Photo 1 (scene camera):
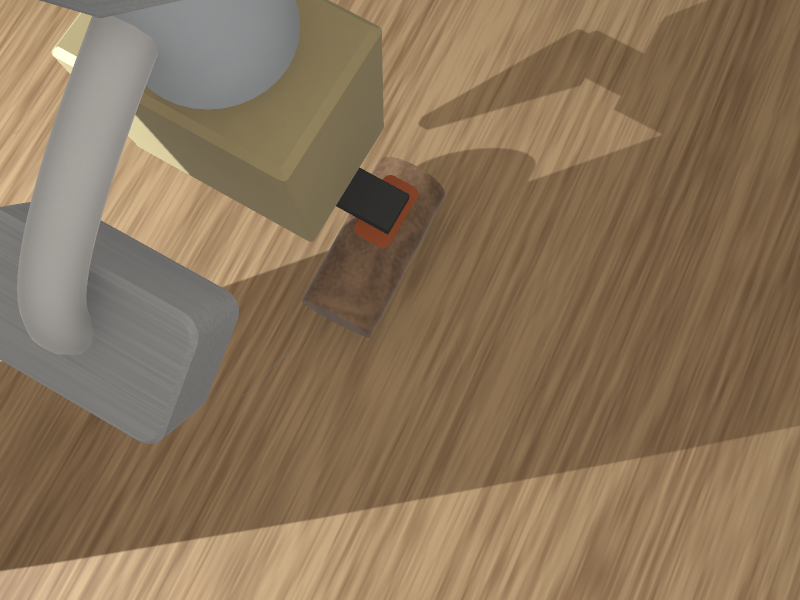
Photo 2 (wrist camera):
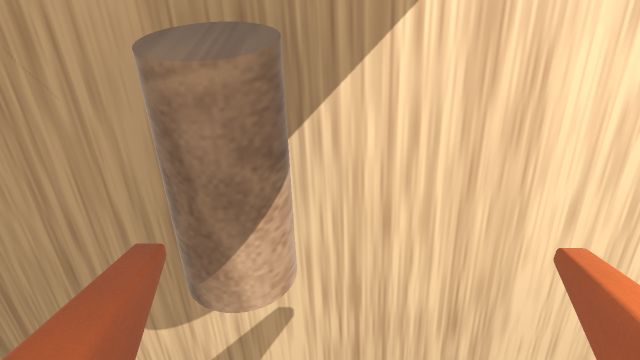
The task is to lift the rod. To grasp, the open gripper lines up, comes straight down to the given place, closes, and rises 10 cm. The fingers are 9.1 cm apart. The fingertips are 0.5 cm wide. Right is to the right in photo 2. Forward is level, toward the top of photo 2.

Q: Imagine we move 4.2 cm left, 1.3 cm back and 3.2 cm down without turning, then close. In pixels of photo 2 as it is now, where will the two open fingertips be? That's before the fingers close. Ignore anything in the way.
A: [65, 215] and [363, 219]

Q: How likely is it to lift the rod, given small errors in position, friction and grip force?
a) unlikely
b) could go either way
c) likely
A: a

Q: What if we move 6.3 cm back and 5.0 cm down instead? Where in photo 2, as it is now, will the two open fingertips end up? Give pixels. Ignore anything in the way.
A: [228, 292] and [460, 295]
